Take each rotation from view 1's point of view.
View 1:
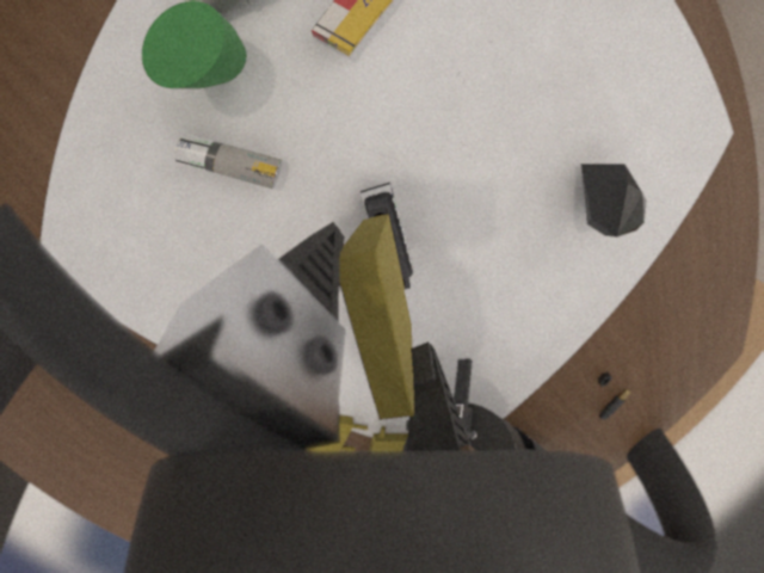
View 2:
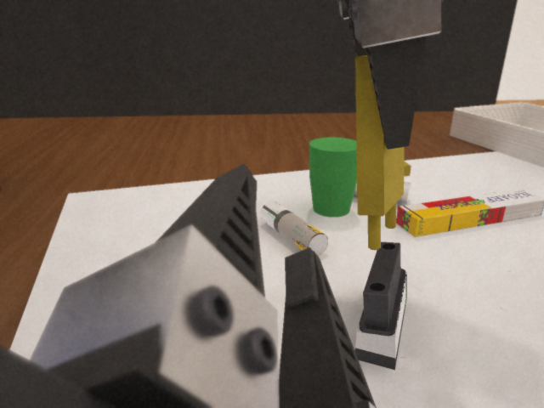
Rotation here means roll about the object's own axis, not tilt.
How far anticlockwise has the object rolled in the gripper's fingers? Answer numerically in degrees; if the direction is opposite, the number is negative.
-20
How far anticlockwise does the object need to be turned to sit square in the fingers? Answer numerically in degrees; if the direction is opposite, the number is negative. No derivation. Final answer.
20
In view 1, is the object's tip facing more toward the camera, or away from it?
away
